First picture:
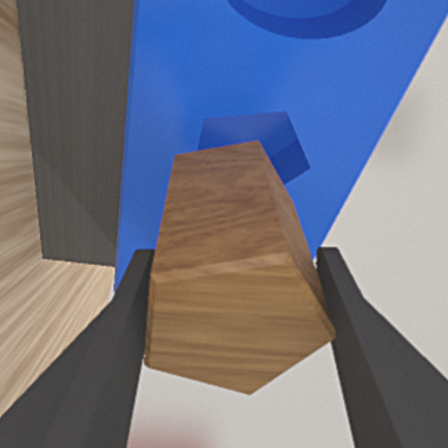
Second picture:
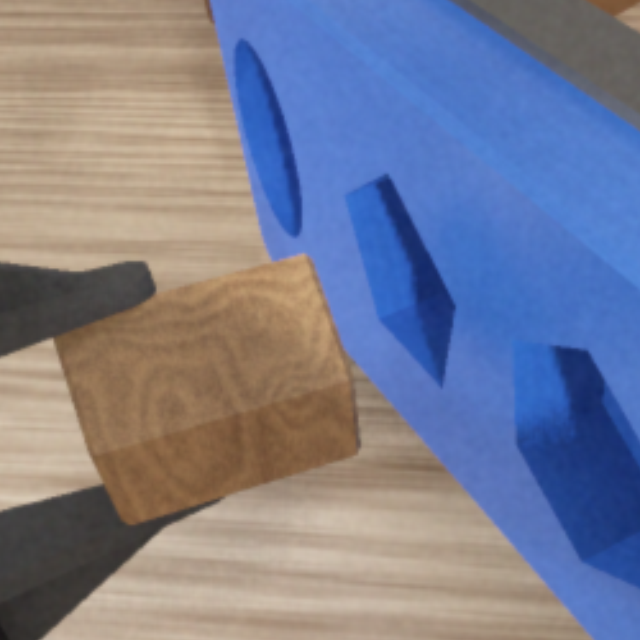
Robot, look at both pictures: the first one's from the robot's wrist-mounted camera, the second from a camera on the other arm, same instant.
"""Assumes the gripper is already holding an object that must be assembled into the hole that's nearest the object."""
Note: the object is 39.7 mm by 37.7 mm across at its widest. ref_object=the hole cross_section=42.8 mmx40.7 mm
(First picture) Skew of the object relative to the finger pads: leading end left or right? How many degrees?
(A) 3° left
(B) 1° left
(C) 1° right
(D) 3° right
A
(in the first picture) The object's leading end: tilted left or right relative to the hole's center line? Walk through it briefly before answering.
Leading end at (226, 193)
30 mm back along its center line: (231, 268)
If it were straight, that would be at (227, 283)
The difference has a component of 4.6 px right
At about 4.25 px/mm, that's 4.6 / 4.25 = 1.1 mm
Its tail end leans asin(1.1 / 30) = 2° that way, so its leading end points left
Answer: left
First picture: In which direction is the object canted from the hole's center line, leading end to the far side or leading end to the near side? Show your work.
Leading end at (226, 193)
30 mm back along its center line: (231, 268)
If it were straight, that would be at (227, 283)
The difference has a component of 13.3 px to the near side
At about 2.55 px/mm, that's 13.3 / 2.55 = 5.2 mm
Its tail end leans asin(5.2 / 30) = 10° that way, so its leading end points to the far side
Answer: far side
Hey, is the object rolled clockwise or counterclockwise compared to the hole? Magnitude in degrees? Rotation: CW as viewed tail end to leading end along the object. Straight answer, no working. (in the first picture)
counterclockwise, 4°
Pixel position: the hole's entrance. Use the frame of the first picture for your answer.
(249, 158)
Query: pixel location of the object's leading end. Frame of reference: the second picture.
(331, 347)
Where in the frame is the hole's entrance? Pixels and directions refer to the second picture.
(400, 278)
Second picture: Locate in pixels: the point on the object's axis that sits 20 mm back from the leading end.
(227, 377)
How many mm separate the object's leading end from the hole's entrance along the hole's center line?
16.7 mm
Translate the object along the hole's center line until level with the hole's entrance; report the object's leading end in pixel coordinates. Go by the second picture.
(408, 315)
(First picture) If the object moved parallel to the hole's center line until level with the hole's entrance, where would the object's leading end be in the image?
(225, 158)
